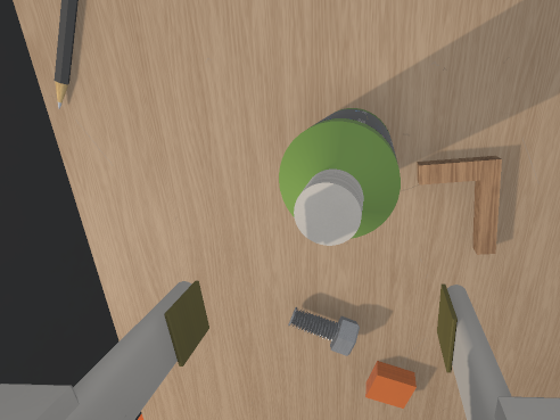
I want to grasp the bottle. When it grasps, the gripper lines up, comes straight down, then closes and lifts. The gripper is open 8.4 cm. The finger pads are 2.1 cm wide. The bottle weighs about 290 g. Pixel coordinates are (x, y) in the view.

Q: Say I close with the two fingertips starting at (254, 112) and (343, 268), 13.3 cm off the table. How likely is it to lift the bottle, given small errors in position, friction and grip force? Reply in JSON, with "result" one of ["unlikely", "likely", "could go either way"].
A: {"result": "could go either way"}
